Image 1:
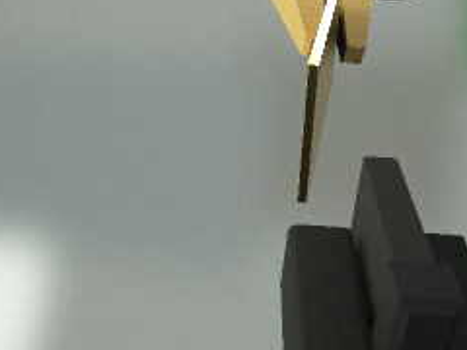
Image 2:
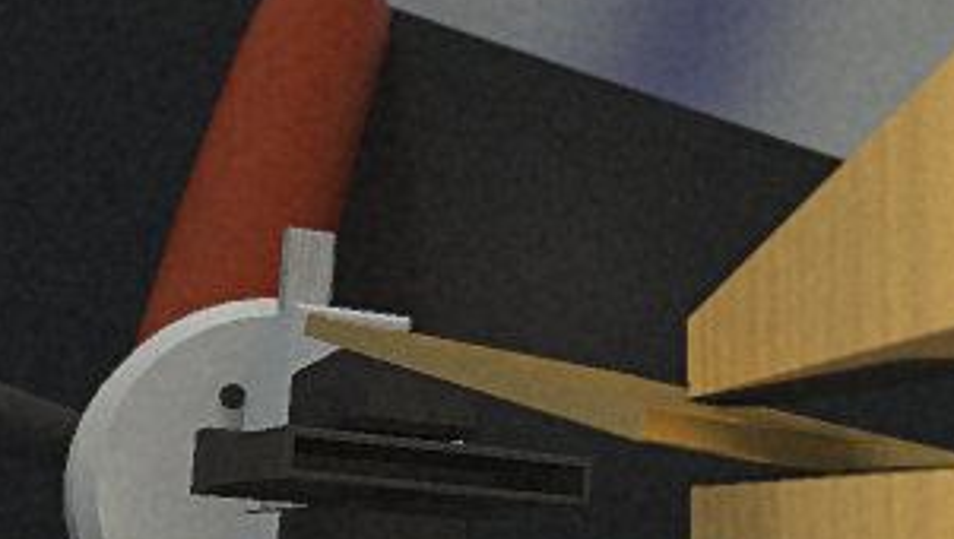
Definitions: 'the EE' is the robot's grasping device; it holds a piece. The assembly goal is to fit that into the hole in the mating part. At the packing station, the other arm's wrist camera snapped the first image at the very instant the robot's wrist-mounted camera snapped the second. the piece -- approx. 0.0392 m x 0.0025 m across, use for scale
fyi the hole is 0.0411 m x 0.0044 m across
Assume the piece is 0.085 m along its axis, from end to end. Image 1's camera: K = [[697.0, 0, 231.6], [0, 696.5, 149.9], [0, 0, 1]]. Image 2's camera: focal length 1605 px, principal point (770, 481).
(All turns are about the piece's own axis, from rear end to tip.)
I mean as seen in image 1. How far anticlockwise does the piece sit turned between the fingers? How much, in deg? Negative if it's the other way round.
8
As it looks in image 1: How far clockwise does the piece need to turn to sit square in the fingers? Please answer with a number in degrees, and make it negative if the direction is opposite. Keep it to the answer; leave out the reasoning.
8
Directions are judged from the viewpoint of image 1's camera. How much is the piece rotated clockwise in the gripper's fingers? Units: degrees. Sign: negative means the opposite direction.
-8
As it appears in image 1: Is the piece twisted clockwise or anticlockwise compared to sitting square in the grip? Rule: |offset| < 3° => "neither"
Anticlockwise
